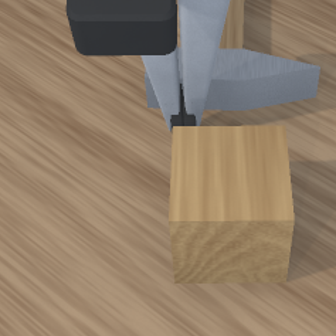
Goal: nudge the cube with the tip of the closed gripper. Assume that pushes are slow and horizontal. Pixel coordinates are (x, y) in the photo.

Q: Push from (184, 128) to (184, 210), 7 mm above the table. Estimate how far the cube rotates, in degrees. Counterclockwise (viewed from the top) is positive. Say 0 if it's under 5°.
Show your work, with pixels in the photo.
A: In the photo, it goes mostly down.
The center of mass is at (229, 205). Projected to the push's height, it's at (229, 227).
The push's line passes left of the center of mass.
Pushing down, left of the center of mass, turns it counterclockwise.
Answer: 17
